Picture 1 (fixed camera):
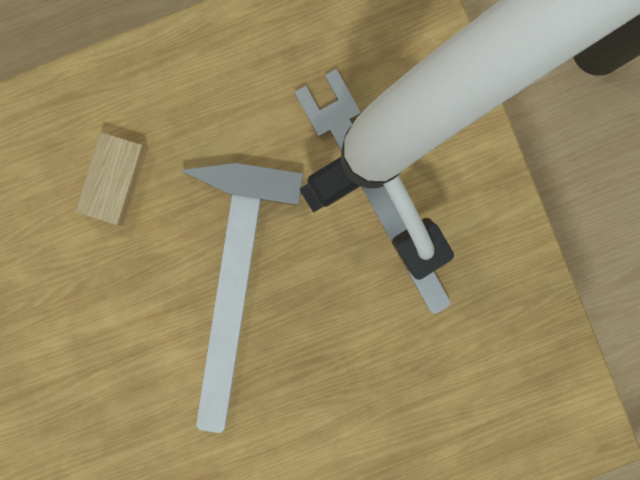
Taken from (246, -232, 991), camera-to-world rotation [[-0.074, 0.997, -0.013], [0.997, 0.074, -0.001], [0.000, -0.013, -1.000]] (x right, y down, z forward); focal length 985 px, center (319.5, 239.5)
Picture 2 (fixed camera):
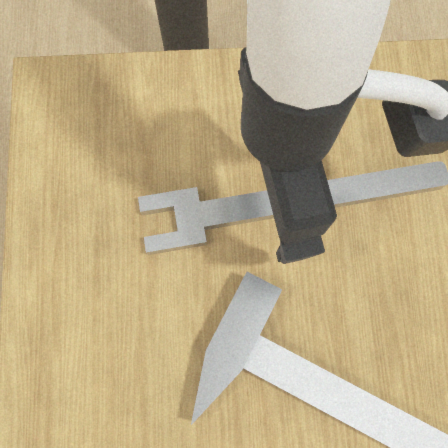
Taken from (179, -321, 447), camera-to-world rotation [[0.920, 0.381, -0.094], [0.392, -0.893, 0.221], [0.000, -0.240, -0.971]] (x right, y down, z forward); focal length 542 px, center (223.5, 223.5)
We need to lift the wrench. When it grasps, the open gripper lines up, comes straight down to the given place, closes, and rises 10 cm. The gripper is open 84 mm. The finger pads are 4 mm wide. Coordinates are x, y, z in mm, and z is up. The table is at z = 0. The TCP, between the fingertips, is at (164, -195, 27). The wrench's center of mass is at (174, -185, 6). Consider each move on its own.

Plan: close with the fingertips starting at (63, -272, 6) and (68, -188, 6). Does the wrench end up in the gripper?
No

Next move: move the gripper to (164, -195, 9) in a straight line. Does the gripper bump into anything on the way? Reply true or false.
false

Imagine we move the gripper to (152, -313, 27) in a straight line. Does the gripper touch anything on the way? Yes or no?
Yes

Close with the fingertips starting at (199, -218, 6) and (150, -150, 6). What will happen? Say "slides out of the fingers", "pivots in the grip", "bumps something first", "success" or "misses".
success

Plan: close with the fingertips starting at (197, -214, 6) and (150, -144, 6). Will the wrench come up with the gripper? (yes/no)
yes

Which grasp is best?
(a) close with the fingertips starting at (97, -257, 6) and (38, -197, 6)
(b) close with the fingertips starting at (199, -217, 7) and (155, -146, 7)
(b)

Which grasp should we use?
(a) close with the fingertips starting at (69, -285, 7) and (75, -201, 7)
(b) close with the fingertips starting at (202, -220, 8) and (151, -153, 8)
(b)

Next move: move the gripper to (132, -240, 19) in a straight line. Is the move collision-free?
No.

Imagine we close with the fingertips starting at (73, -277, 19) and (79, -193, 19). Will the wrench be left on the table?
Yes

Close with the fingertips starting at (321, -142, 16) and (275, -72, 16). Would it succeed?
No
